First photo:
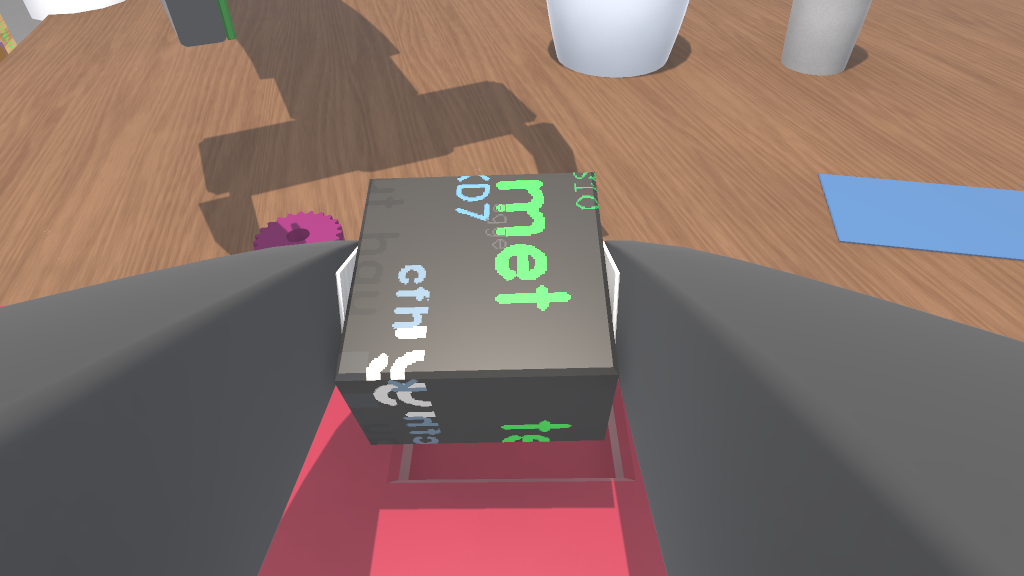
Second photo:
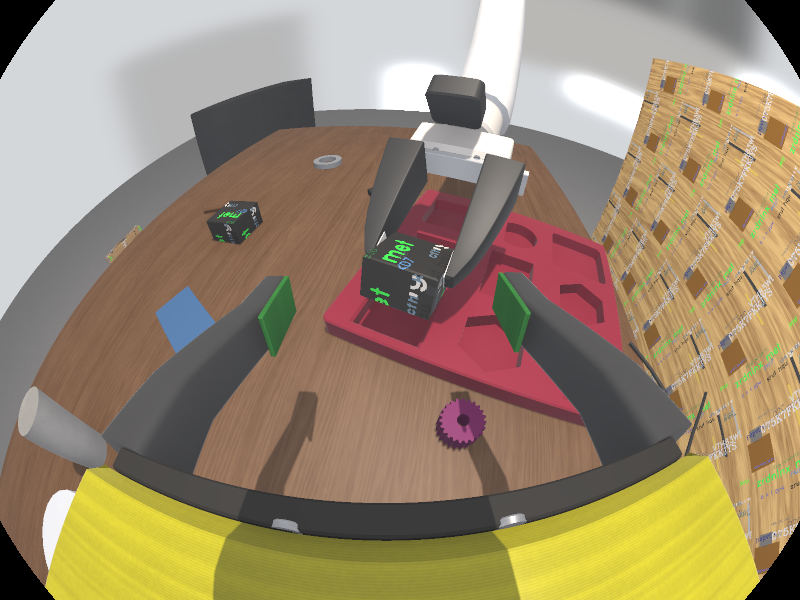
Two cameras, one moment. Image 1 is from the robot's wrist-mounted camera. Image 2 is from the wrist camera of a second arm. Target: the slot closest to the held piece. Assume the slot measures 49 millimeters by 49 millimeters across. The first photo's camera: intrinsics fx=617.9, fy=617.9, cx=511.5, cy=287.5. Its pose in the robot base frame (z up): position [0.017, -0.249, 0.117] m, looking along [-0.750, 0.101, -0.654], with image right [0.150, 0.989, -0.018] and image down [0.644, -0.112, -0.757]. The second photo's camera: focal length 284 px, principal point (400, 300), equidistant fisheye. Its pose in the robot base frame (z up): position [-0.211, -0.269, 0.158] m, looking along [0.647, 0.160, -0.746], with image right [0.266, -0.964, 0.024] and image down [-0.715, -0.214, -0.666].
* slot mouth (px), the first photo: (510, 385)
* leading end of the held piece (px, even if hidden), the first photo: (489, 343)
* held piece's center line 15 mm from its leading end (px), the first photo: (484, 306)
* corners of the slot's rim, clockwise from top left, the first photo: (422, 317), (600, 315), (624, 472), (396, 474)
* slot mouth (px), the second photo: (398, 307)
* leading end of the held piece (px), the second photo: (406, 290)
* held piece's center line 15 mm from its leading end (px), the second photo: (410, 271)
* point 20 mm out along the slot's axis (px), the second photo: (399, 288)
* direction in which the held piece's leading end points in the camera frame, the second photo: [-0.14, 0.80, 0.58]
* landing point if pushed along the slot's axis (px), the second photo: (405, 307)
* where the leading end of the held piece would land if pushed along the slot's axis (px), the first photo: (492, 394)

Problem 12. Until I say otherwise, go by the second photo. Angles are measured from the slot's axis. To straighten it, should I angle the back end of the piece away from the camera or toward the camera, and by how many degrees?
Toward the camera, 12 degrees

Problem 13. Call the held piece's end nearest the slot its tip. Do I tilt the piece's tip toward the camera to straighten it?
No.

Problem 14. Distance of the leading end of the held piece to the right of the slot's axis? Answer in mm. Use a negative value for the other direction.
5

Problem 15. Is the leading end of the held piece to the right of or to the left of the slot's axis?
right

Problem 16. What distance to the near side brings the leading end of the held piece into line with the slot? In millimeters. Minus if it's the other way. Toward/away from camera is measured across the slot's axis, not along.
1

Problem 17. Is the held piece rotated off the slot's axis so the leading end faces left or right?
left

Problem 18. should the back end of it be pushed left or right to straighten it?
left

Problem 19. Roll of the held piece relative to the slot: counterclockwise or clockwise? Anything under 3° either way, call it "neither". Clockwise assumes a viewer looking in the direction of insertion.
neither
